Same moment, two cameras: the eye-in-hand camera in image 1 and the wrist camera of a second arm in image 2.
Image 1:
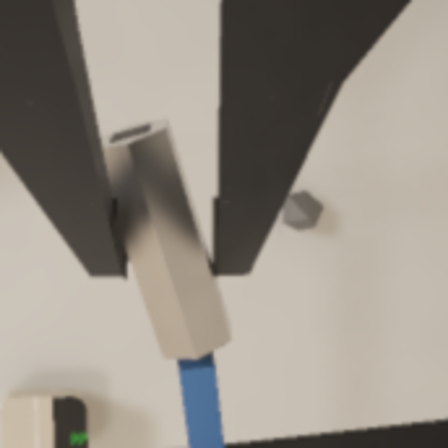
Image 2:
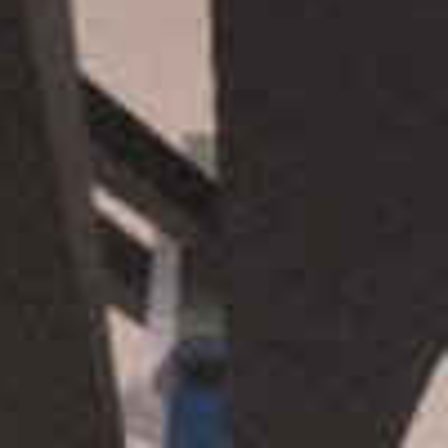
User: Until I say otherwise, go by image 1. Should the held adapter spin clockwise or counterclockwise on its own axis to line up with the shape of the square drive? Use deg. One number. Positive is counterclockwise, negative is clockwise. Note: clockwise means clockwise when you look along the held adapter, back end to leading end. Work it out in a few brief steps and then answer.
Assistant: Across its leading end, its midline runs from x=164, y=350 to x=231, y=333
Matched to the square drive, that would run from x=164, y=352 to x=231, y=332
So it's rolled about 5° clockwise
Final answer: +5
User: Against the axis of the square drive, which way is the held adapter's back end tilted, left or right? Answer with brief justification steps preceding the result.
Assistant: Leading end at x=197, y=342
30 mm back along its center line: x=145, y=179
If it were straight, that would be at x=178, y=173
The difference has a component of 33.7 px left
At about 6.3 px/mm, that's 33.7 / 6.3 = 5.3 mm
Its back end leans asin(5.3 / 30) = 10° that way, so its leading end points right
Final answer: Left
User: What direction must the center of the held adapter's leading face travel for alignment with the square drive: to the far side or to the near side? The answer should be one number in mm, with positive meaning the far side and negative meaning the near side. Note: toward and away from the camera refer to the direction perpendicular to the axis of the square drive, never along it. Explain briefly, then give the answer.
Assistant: Image 1: leading end at x=197, y=342, square drive at x=195, y=360
Image 2: leading end at x=211, y=383, square drive at x=197, y=408
Let g be the gap along the axis, d the offset away from image 1's camera, and s the offset to the right in image 1
s ≈ 0.7 mm
In image 1 it looks 3.0 mm out along the axis: 0.89 g + 0.45 d = 3.0
In image 2 it looks 1.3 mm across the axis (right is positive): 1.0 d - 0.01 s = 1.3
Solving: g = 2.7 mm, d = 1.3 mm
Final answer: -1.3
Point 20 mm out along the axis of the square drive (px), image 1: x=182, y=250
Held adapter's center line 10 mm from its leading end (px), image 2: x=213, y=321
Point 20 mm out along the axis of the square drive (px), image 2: x=201, y=263
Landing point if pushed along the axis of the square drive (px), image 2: x=211, y=404
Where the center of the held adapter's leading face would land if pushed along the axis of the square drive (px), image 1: x=199, y=356
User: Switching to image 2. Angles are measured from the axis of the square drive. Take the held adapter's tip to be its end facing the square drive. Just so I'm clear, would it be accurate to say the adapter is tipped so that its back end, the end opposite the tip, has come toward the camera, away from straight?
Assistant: No
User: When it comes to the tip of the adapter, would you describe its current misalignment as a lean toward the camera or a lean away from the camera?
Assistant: Toward
